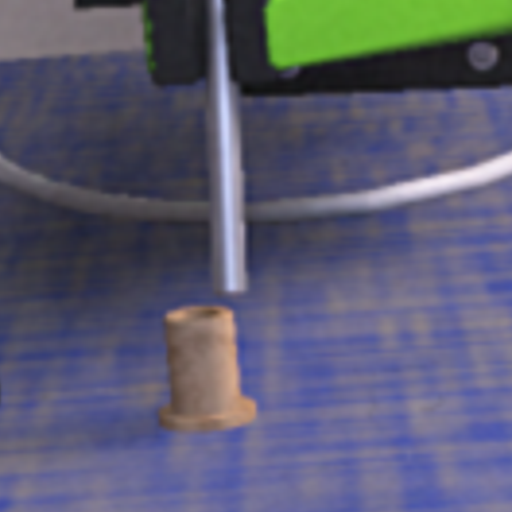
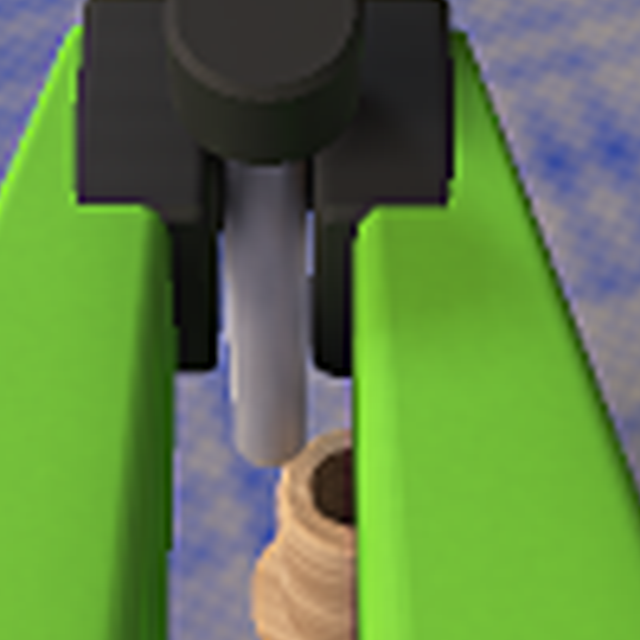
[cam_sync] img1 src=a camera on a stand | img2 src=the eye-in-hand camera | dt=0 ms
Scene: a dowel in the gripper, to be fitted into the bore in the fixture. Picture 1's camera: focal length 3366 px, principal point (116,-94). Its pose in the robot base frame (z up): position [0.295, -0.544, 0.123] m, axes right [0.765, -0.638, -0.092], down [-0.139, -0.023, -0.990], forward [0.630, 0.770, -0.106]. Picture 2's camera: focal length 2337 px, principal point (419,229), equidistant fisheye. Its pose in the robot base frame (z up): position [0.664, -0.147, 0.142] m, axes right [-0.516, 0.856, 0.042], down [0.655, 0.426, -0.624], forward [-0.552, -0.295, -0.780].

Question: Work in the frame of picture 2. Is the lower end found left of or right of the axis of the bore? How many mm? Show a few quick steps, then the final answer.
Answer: Lower end at (270,438), bore at (355,487)
Gap along the axis ≈ 2.9 mm
Pushed straight in, it lands at (270,463)
Its miss has a component of 84.6 px left
Scale that way ≈ 15.53 px/mm
Offset = 84.6 / 15.53 = 5.4 mm
=> left, 5.4 mm
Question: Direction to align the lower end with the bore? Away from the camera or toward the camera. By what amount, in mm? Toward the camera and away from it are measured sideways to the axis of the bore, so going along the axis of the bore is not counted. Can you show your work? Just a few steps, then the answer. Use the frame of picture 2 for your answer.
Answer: Picture 2: lower end at (270,438), bore at (355,487)
Picture 1: lower end at (229,295), bore at (197,313)
Let g be the gap along the axis, d the offset away from picture 2's camera, and s the offset to the right in picture 2
s ≈ -5.4 mm
In picture 2 it looks 2.9 mm out along the axis: 0.53 g + 0.84 d + 0.03 s = 2.9
In picture 1 it looks 2.1 mm out along the axis: 0.97 g - 0.22 d + 0.07 s = 2.1
Solving: g = 3.0 mm, d = 1.8 mm
=> toward, 1.8 mm
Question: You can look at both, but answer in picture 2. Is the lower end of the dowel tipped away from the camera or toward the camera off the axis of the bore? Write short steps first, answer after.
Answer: If it were straight, the dowel would be seen about 33° from end-on
It's seen about 22° from end-on
Its back end leans 33 - 22 = 11° toward the camera, so its lower end points away from the camera
=> away
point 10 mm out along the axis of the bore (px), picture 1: (191,244)
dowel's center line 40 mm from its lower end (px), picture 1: (218,10)
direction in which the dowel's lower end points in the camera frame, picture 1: [0.03, 1.00, -0.09]
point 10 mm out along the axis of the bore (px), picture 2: (358,399)
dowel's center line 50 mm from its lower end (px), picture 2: (264,21)
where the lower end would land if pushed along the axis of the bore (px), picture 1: (231,316)
